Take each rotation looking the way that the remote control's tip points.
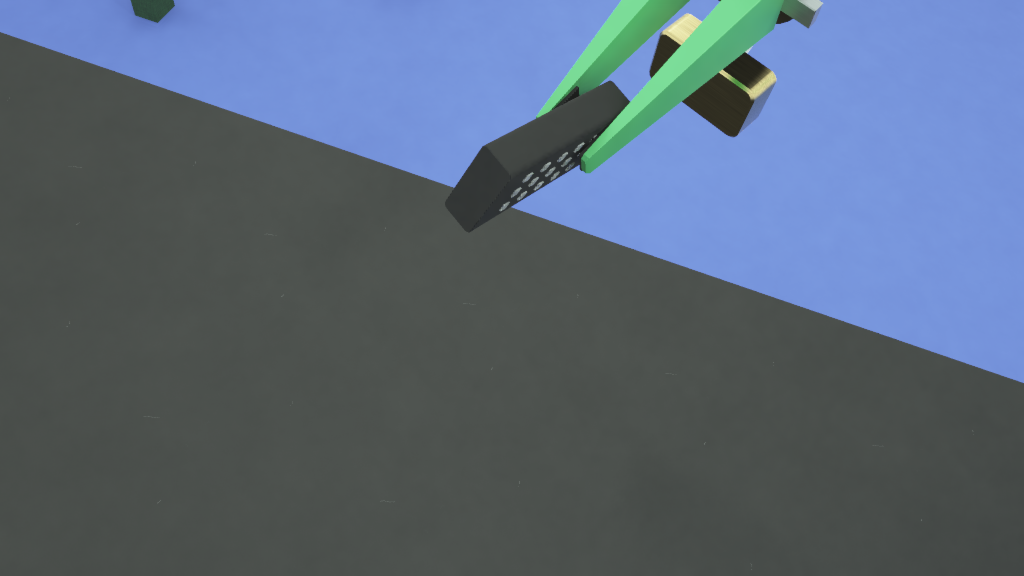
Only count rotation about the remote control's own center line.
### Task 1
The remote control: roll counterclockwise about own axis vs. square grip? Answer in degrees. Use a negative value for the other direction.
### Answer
14
